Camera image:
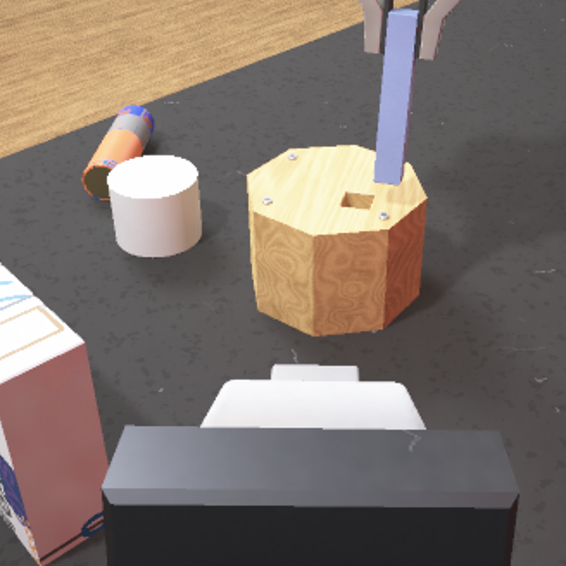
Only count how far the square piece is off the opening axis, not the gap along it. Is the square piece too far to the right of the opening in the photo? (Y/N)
Y
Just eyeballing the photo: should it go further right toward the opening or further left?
It should go further left.
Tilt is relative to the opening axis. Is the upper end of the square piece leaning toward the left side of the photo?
No
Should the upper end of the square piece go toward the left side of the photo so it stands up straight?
Yes
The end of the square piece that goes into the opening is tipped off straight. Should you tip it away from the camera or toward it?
away
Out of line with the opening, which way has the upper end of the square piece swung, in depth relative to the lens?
Away from the lens
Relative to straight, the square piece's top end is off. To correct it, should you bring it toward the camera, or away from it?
toward
